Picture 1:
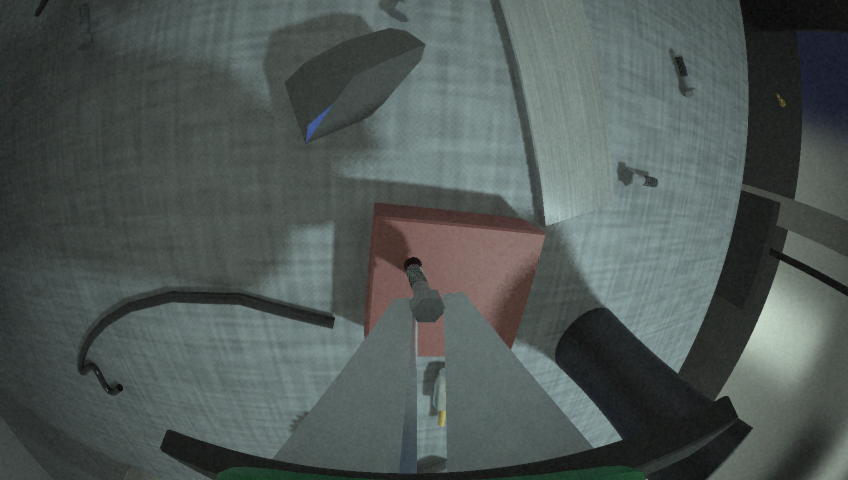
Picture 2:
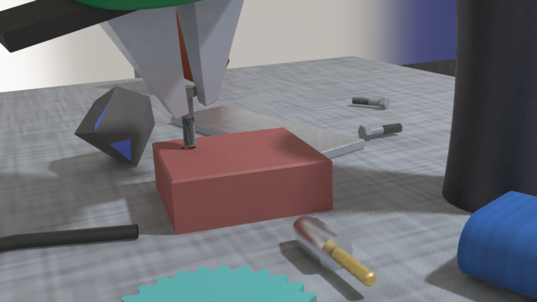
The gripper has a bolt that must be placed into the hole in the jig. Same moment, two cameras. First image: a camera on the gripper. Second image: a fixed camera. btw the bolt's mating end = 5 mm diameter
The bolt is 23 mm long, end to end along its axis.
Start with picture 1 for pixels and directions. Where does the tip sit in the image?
(414, 271)
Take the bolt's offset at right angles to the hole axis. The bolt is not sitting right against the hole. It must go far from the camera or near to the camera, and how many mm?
Near to the camera, by 1.3 mm.
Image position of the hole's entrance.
(412, 265)
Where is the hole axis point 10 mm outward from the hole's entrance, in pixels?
(418, 279)
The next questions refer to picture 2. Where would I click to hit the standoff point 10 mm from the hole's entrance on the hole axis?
(186, 122)
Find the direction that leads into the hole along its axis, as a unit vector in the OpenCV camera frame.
[0.04, 0.96, 0.29]
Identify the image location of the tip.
(190, 145)
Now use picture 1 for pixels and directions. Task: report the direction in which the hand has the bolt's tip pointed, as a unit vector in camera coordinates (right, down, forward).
[-0.18, -0.32, 0.93]
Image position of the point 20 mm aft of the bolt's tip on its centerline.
(426, 303)
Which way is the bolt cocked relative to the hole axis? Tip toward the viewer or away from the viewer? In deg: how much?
0°
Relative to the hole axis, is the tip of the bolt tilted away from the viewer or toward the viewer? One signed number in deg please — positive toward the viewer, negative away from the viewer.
0
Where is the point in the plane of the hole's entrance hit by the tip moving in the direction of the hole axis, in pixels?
(413, 269)
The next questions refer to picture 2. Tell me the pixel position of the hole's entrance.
(188, 147)
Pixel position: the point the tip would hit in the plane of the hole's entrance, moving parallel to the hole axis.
(190, 148)
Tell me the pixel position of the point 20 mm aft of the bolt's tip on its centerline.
(186, 94)
